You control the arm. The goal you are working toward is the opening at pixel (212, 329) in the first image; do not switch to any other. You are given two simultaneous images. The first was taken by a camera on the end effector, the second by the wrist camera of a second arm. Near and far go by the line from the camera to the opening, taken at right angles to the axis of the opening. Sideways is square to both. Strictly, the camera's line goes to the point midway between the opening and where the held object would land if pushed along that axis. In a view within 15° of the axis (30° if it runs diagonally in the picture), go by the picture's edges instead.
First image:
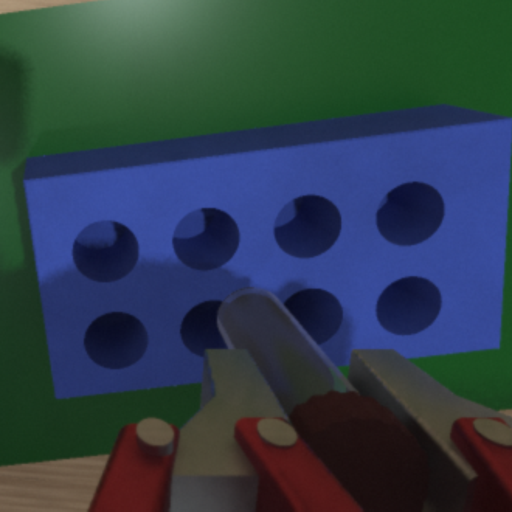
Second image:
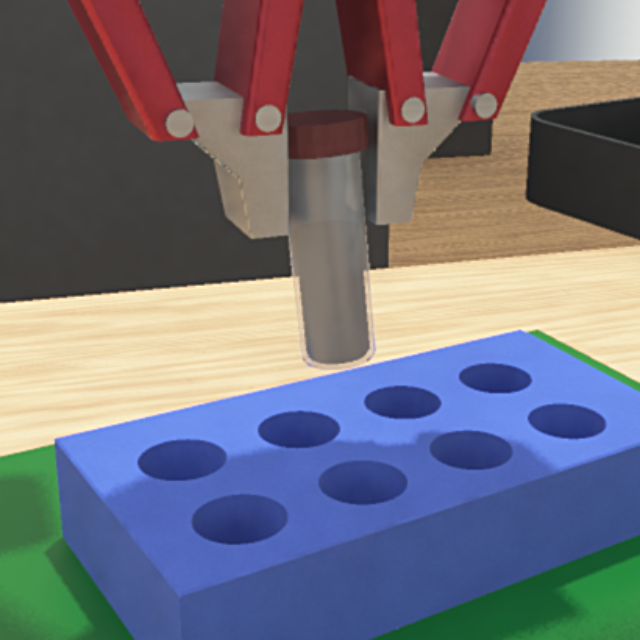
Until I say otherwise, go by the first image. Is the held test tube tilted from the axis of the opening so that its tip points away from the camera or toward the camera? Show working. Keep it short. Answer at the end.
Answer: If it were straight, the held test tube would be seen about 36° from end-on
It's seen about 30° from end-on
Its back end leans 36 - 30 = 6° toward the camera, so its tip points away from the camera
Answer: away
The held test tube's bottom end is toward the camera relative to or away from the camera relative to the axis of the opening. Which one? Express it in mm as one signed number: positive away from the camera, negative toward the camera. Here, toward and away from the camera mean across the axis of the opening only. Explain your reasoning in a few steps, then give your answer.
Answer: The first image: tip at (249, 316), opening at (212, 329)
The second image: tip at (339, 357), opening at (363, 481)
Let g be the gap along the axis, d the offset away from the first image's camera, and s the offset to the right in the first image
s ≈ 9.1 mm
In the first image it looks 0.9 mm out along the axis: 0.58 g + 0.81 d - 0.04 s = 0.9
In the second image it looks 24.0 mm out along the axis: 0.87 g - 0.28 d + 0.41 s = 24.0
Solving: g = 19.3 mm, d = -12.3 mm
Answer: -12.3
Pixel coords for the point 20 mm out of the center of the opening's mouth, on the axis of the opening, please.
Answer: (239, 379)
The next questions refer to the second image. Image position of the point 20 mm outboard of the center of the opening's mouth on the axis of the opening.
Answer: (364, 386)
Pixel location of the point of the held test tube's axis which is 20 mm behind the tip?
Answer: (329, 259)
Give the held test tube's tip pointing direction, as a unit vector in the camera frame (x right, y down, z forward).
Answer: [0.06, 0.95, 0.32]
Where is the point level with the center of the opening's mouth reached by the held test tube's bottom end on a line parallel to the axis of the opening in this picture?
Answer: (338, 445)
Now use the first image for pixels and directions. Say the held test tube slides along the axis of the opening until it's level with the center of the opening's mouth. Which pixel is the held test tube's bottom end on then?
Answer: (221, 275)
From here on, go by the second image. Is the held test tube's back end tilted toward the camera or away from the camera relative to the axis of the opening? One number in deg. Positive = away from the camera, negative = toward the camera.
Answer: 3
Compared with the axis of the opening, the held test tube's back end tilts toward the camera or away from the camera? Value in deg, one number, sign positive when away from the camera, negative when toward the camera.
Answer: 3
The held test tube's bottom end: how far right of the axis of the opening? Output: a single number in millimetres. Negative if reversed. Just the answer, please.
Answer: -4.9
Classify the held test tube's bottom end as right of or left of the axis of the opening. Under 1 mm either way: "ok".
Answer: left
